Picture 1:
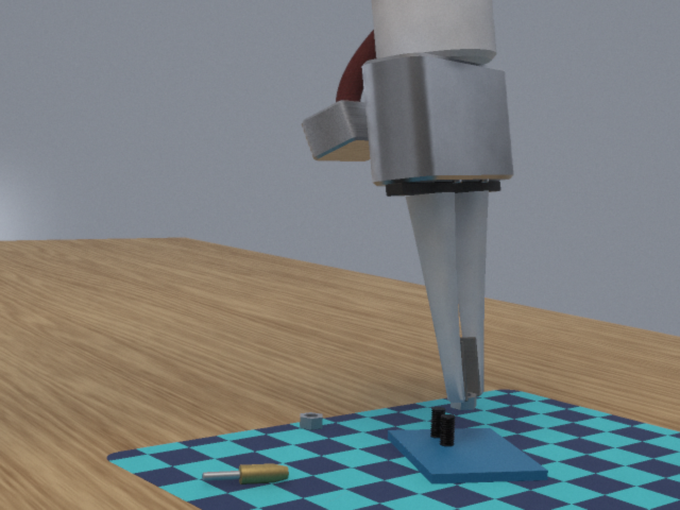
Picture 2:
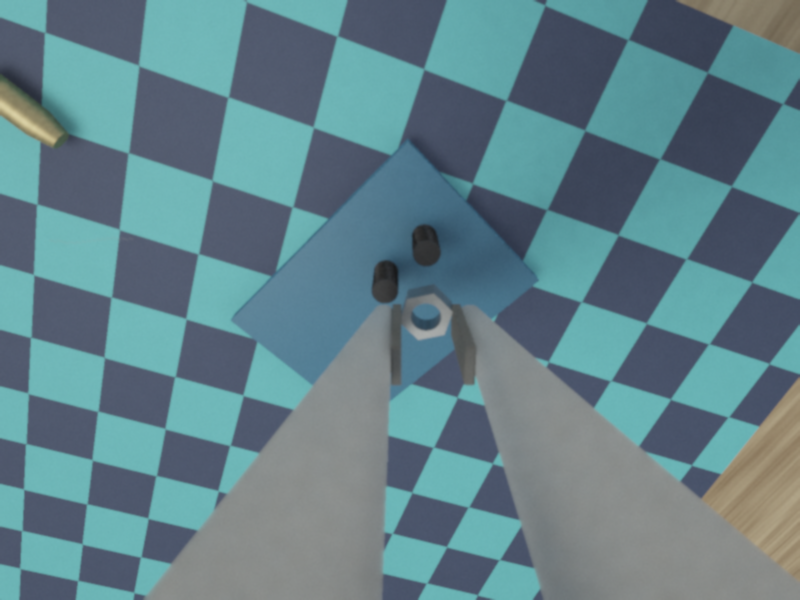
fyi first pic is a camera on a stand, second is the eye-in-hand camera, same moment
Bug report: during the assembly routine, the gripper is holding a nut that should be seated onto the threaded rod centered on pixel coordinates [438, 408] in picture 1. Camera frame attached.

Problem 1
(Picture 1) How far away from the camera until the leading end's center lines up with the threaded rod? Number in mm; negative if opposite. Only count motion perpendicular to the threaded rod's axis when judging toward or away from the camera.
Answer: 6
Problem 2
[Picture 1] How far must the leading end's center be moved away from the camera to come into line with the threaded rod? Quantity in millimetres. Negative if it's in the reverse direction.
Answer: 6
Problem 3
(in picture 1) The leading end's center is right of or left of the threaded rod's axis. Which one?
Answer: Right
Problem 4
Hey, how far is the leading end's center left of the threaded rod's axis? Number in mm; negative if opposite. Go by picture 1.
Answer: -13
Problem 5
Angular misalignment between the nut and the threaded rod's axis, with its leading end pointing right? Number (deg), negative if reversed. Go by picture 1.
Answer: 2
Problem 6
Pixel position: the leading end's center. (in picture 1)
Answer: (463, 406)
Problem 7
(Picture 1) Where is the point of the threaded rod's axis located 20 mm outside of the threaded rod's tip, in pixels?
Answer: (440, 372)
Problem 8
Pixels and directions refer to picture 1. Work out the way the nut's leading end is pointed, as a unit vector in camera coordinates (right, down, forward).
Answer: [0.00, 0.99, 0.15]
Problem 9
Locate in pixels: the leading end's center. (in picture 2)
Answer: (426, 306)
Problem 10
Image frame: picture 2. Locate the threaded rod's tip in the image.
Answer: (426, 254)
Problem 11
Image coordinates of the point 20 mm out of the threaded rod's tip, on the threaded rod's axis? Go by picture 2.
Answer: (430, 282)
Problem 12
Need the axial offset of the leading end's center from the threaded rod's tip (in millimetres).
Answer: 3 mm
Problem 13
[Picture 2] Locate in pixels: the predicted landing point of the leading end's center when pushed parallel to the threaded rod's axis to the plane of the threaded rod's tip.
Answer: (425, 301)
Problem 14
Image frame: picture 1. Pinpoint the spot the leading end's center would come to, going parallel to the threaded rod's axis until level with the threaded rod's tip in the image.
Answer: (463, 412)
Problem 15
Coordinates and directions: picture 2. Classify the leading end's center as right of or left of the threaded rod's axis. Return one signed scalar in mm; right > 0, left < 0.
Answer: -2
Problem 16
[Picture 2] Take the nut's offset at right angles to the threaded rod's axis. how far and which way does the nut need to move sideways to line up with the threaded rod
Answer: 2 mm right
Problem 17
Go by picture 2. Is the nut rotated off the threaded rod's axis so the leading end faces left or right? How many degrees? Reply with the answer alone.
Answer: Right, 3°
